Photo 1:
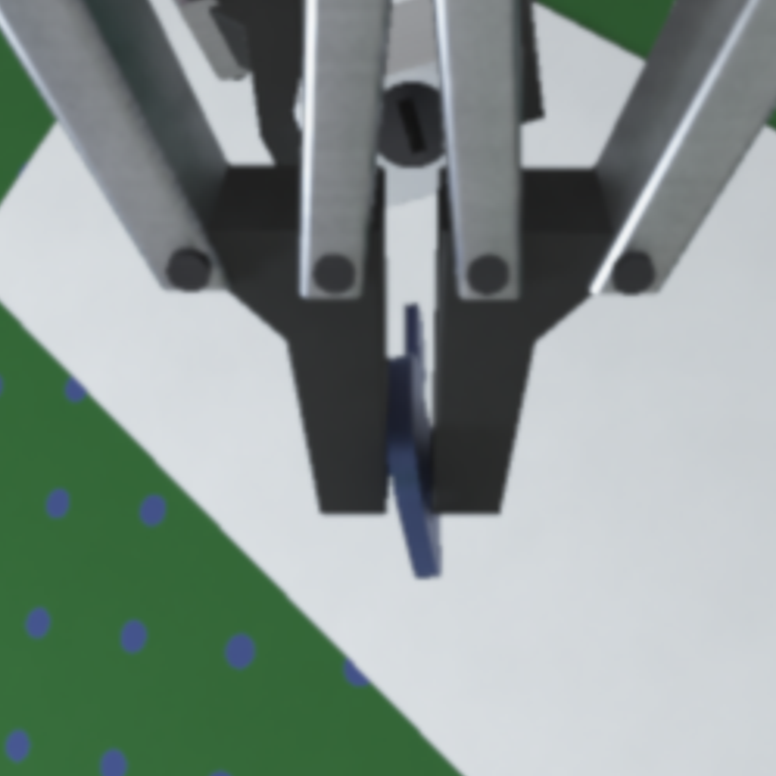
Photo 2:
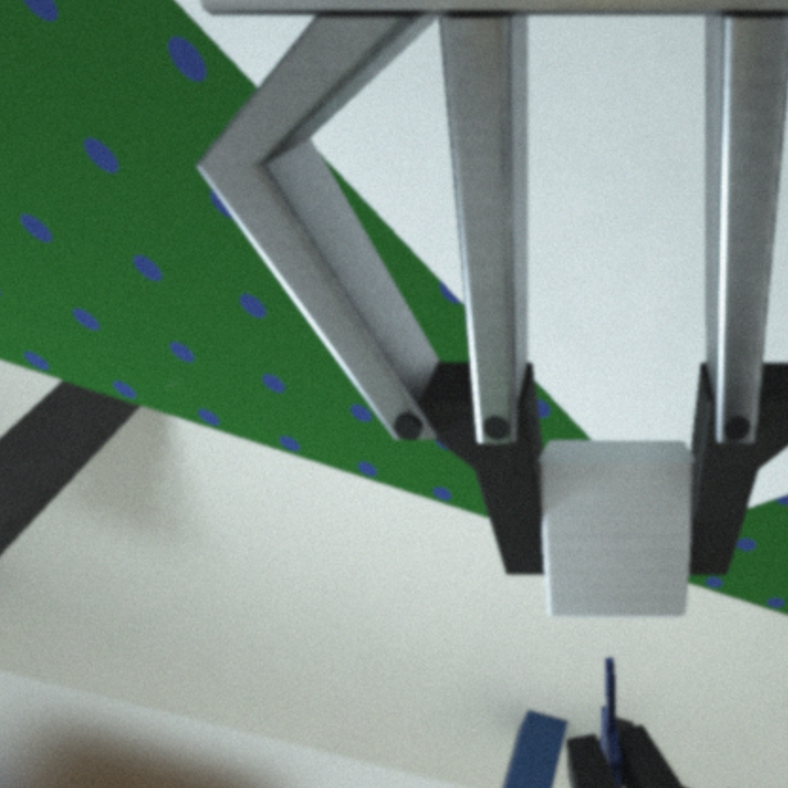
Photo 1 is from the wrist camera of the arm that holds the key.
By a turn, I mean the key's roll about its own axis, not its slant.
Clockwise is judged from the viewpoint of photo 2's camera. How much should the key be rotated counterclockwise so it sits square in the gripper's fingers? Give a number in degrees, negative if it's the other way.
9.6
